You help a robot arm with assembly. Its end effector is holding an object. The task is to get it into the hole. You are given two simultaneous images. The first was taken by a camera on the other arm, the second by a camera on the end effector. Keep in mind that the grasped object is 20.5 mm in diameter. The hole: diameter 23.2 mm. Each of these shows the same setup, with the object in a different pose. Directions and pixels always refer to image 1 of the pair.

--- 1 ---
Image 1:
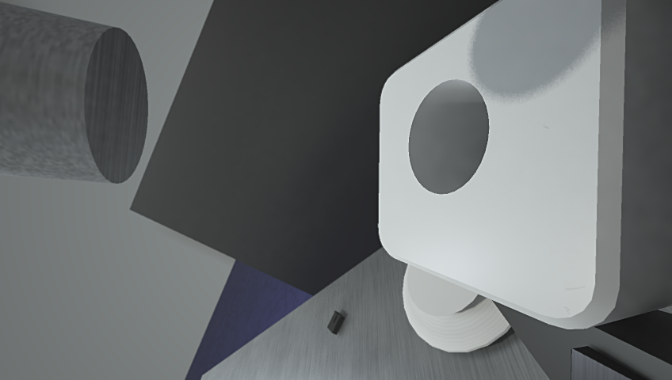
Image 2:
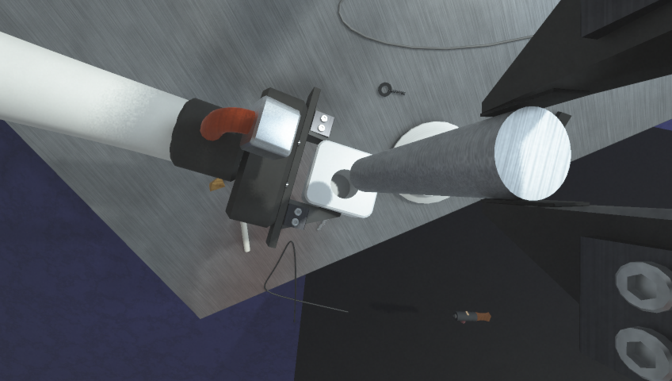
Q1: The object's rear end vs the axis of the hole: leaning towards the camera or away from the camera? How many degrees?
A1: away, 4°
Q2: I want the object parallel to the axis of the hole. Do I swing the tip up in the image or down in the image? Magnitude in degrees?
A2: up, 4°

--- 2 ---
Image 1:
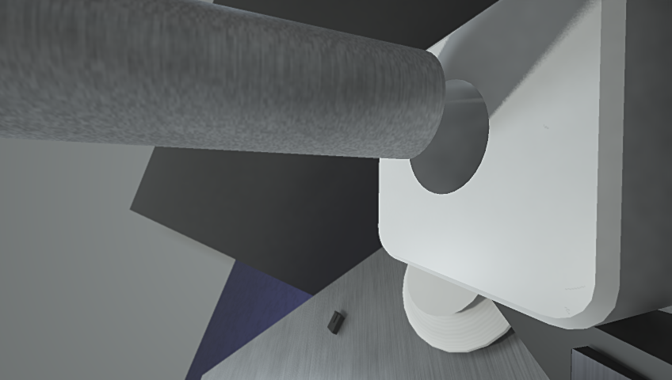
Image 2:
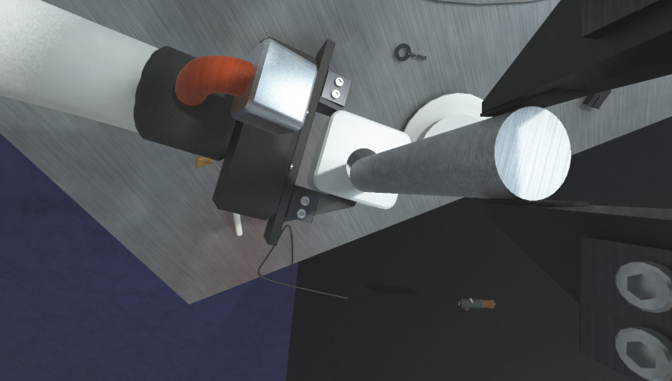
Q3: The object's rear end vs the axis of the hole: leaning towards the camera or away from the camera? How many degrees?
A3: 0°
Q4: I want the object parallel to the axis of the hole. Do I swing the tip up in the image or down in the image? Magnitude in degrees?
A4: 0°

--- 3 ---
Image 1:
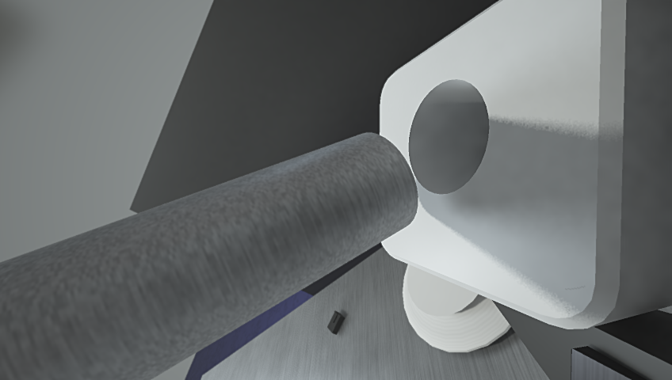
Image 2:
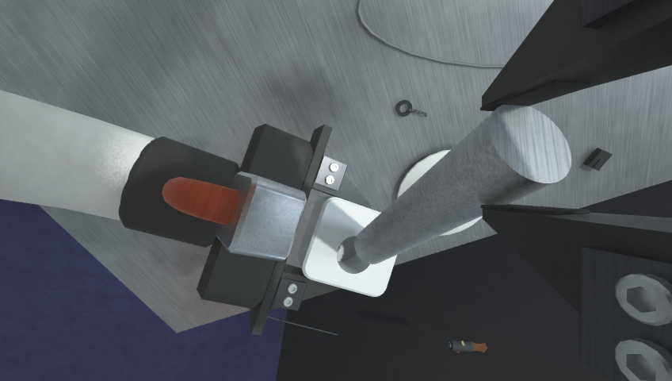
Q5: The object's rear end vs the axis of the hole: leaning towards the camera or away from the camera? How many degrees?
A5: towards, 11°
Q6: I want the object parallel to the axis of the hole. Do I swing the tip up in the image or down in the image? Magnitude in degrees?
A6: down, 21°

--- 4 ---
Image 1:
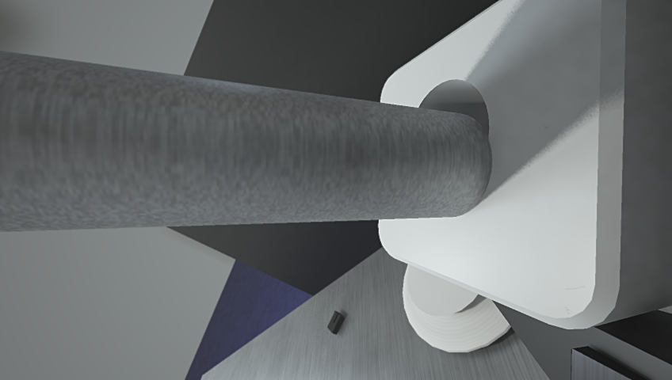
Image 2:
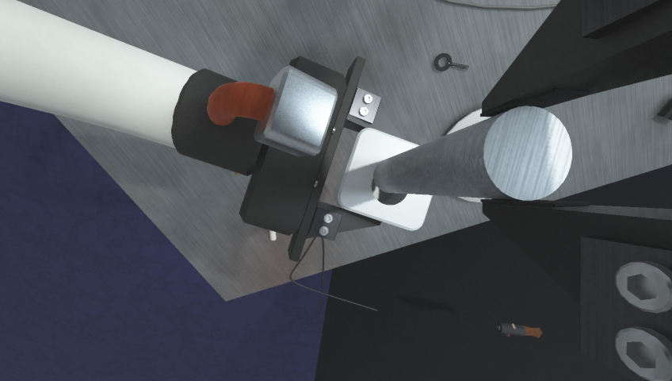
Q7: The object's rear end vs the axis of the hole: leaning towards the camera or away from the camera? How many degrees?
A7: 0°
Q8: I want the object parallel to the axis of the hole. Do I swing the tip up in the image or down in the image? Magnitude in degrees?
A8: 0°
